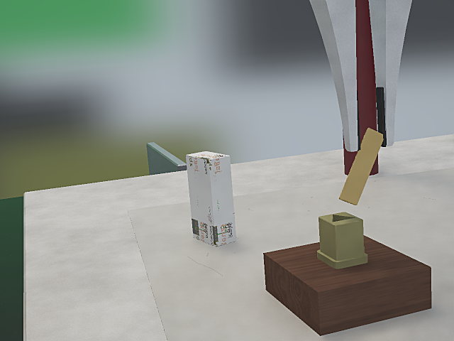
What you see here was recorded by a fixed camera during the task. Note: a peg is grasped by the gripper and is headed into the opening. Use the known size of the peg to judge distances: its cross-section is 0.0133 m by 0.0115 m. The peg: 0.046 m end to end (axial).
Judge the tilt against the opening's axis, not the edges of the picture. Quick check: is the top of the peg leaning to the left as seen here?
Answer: No.
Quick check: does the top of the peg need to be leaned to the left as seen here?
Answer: Yes.
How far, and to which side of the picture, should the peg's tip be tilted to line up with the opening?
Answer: 24° to the right
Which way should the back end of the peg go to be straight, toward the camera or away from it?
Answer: Toward the camera, by 17°.
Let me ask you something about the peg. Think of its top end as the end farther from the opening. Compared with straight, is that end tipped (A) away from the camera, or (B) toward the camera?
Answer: A
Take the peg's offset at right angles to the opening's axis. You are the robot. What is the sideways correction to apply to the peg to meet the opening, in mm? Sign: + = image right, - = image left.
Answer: -3.1 mm
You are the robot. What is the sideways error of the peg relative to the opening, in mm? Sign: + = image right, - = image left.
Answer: +3.1 mm
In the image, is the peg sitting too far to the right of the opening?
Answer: Yes
